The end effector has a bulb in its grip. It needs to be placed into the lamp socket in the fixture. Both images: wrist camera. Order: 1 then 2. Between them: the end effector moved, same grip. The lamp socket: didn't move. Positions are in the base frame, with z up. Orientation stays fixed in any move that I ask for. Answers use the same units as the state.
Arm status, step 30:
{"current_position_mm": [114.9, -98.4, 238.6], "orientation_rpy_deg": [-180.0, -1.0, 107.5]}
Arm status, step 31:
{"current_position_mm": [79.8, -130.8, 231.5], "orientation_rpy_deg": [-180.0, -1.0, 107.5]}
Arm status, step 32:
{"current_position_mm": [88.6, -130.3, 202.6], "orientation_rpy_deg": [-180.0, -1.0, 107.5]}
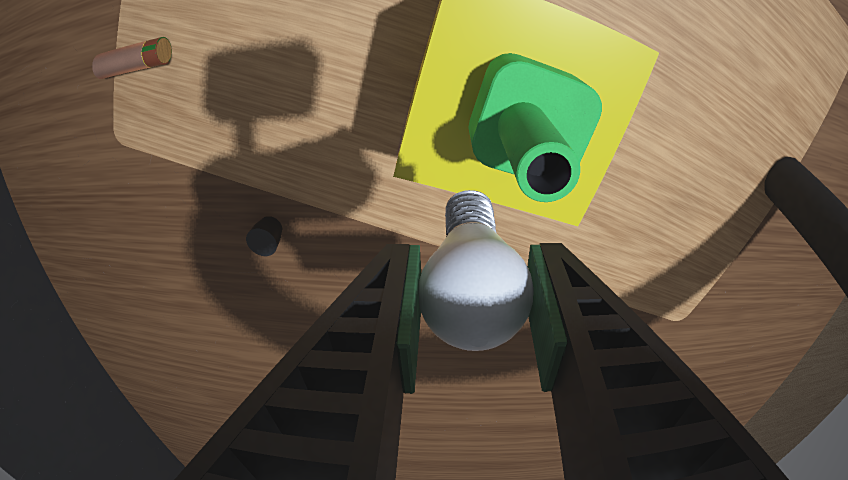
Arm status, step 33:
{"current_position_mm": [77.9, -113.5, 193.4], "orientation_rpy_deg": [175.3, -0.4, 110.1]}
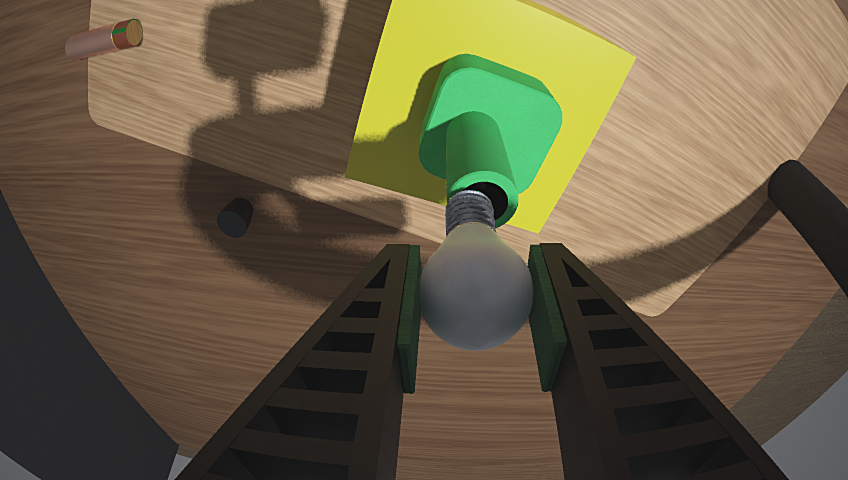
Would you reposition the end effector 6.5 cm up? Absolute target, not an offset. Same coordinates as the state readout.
[77.9, -113.5, 258.4]
